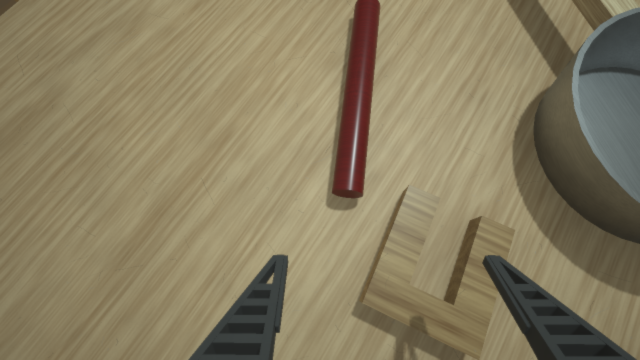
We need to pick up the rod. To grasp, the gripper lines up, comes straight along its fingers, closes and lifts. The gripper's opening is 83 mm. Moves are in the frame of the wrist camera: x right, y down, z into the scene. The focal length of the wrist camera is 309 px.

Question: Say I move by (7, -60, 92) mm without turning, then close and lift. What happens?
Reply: It's held firmly, and lifts cleanly.

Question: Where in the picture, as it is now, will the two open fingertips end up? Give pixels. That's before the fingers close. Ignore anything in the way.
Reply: (311, 143) and (425, 143)

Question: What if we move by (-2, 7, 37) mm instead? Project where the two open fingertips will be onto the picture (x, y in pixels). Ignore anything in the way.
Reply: (290, 254) and (443, 255)

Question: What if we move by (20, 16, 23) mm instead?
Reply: (332, 279) and (498, 279)

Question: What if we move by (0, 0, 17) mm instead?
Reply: (291, 249) and (464, 250)

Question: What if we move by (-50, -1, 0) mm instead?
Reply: (170, 255) and (365, 255)

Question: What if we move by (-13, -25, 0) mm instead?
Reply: (257, 200) and (452, 200)

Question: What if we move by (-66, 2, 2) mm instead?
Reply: (136, 261) and (327, 261)

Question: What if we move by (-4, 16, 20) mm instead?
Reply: (284, 281) and (453, 282)

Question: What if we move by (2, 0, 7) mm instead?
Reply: (294, 254) and (478, 254)
